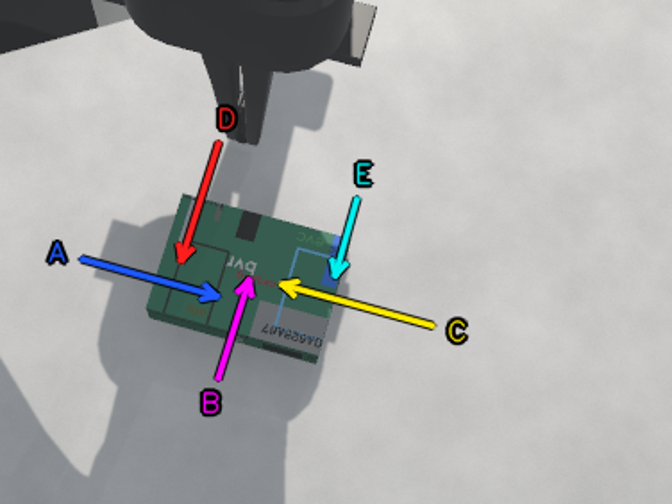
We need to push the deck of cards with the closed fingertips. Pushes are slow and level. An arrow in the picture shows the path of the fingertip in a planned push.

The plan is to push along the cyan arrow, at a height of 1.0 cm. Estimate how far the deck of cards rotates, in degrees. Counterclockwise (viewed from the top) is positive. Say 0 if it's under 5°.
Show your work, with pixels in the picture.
The push goes from (356, 198) to (335, 275).
In the picture, it goes mostly down.
The center of mass is at (249, 278).
The push's line passes right of the center of mass.
Pushing down, right of the center of mass, turns it clockwise.
Answer: -18
